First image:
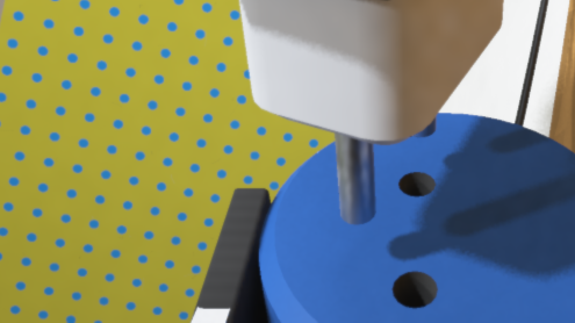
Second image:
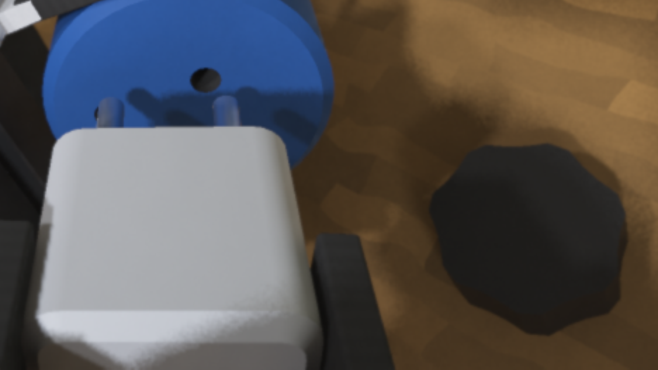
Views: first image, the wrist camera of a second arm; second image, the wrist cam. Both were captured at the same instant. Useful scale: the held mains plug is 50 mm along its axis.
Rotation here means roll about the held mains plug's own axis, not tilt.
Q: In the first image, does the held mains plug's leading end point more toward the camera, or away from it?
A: Away
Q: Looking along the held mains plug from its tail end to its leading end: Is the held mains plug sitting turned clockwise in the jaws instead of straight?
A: No
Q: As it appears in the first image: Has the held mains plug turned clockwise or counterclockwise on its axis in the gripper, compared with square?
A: Counterclockwise
